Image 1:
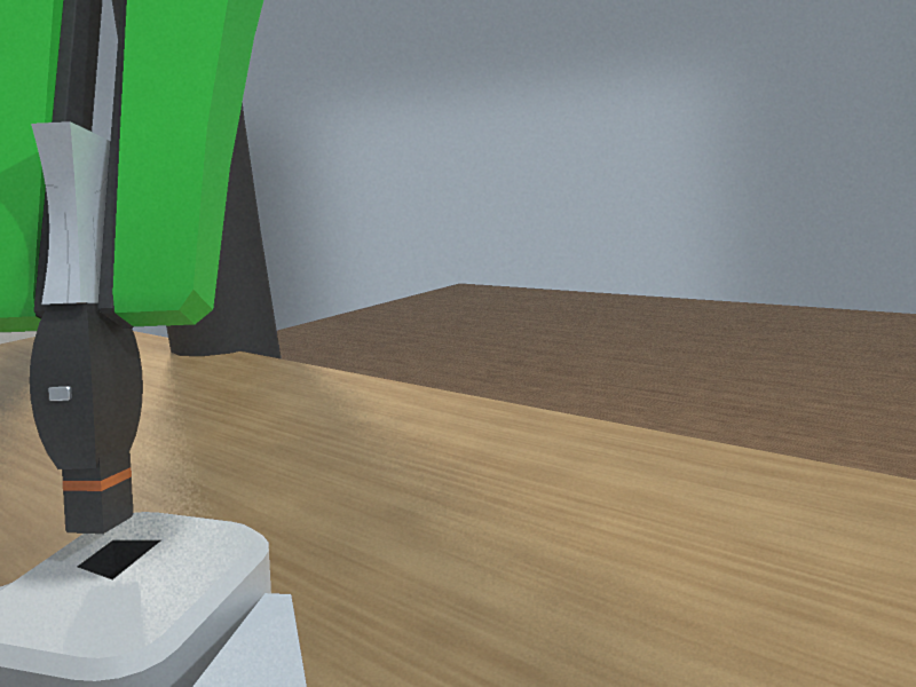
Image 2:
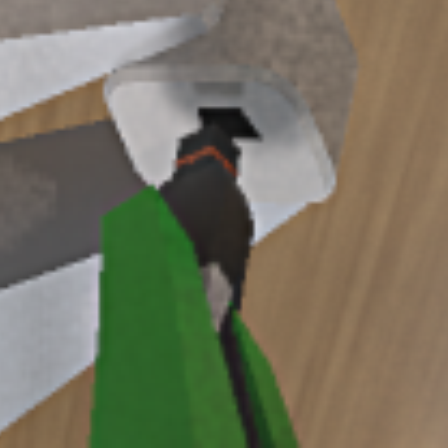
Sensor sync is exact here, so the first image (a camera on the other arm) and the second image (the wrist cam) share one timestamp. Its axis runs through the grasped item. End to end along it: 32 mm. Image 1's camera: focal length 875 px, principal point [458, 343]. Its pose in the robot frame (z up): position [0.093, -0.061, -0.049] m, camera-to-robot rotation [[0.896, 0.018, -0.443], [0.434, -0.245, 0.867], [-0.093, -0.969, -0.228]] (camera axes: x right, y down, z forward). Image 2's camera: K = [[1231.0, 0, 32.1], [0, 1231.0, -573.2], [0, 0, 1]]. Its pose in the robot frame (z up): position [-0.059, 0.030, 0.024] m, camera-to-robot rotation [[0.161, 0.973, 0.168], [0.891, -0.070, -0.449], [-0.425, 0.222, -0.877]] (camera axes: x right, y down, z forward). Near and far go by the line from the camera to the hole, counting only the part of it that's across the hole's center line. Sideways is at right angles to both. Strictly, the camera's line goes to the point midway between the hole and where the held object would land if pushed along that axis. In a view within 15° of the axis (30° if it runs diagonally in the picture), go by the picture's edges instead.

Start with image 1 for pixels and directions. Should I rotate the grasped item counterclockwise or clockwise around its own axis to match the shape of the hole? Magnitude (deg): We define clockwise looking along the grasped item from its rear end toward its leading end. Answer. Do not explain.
14 degrees clockwise
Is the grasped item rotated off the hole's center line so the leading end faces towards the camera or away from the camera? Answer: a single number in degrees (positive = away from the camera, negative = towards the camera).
-13
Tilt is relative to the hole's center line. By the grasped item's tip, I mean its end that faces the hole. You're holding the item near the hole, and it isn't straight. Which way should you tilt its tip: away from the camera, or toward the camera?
away
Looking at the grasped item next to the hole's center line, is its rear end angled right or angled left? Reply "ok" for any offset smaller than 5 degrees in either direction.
ok
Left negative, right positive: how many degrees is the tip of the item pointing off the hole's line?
-3°
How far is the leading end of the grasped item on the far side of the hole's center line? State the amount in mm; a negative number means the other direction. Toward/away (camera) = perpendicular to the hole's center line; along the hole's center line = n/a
-0.4
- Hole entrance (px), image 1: [116, 556]
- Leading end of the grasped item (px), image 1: [98, 525]
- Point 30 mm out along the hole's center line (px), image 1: [79, 191]
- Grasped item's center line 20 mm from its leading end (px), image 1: [84, 280]
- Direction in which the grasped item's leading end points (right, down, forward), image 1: [0.04, 1.00, 0.03]
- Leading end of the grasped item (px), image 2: [206, 143]
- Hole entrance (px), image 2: [225, 124]
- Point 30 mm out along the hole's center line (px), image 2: [133, 417]
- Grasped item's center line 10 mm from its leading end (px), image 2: [194, 220]
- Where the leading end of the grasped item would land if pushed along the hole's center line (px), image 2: [214, 118]
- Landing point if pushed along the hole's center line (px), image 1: [102, 560]
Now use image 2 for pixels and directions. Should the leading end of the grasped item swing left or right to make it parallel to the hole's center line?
Right
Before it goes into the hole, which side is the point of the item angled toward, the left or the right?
It's angled toward the left.
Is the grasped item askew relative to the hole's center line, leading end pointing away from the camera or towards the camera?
Away
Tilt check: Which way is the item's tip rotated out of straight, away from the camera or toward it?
The tip is rotated 11° away from the camera.
